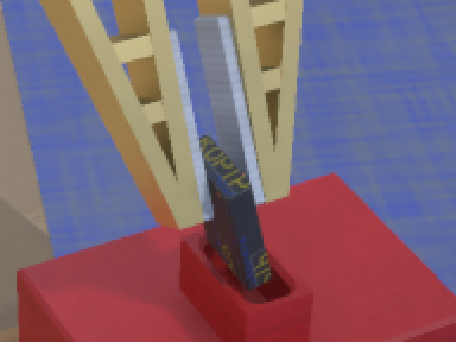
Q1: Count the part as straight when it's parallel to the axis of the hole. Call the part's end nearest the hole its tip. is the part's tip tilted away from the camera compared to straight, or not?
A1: yes
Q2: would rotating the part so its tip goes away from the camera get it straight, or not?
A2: no
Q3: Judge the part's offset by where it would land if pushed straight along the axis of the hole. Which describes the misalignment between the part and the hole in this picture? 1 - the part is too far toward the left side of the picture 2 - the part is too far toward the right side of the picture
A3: 1
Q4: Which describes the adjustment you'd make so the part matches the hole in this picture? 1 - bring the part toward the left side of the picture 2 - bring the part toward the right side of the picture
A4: 2
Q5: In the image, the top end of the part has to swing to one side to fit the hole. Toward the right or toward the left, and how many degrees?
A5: Toward the right, 11°
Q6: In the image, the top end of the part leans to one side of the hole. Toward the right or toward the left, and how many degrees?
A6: Toward the left, 11°
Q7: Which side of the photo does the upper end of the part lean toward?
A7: The left.
